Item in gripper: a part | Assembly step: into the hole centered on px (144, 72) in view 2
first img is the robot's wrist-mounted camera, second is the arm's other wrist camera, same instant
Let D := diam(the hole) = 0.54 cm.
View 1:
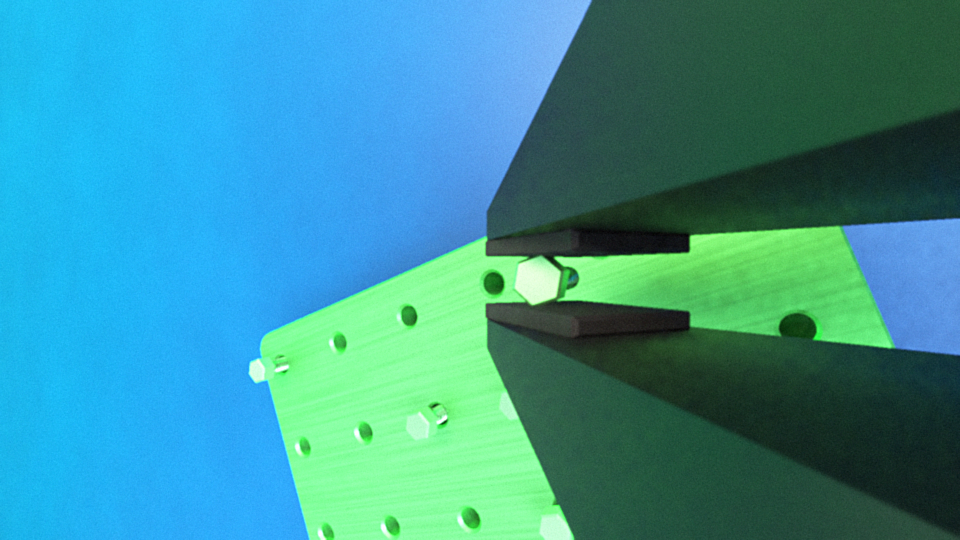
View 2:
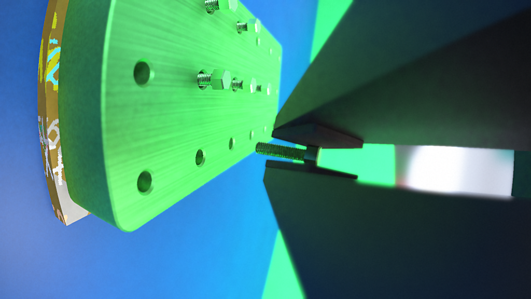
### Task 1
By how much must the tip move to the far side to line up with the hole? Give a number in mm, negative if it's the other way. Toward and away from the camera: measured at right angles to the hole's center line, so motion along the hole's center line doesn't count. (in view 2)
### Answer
-30.1
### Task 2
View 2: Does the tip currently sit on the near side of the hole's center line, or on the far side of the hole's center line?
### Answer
Far side
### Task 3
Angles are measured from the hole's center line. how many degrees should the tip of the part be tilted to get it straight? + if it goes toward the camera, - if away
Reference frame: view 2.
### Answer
+7.1°
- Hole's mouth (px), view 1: (797, 329)
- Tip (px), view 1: (568, 277)
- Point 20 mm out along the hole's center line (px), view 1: (815, 354)
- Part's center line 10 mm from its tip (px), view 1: (553, 278)
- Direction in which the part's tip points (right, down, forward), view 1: [0.38, 0.00, 0.92]
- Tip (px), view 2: (257, 147)
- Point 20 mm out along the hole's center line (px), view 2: (223, 68)
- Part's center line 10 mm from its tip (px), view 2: (288, 152)
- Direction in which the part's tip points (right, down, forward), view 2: [-0.92, -0.16, 0.36]
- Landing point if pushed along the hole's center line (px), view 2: (204, 140)
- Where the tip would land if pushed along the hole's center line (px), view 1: (597, 272)
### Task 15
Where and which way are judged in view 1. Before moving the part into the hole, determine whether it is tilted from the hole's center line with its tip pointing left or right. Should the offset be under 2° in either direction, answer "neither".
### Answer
Left
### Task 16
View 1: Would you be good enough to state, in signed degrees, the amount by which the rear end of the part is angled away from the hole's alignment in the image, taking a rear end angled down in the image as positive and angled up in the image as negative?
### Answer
-2.8°
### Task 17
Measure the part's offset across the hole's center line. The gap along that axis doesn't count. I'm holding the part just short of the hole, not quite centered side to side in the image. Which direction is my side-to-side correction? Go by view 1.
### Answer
Rightward.
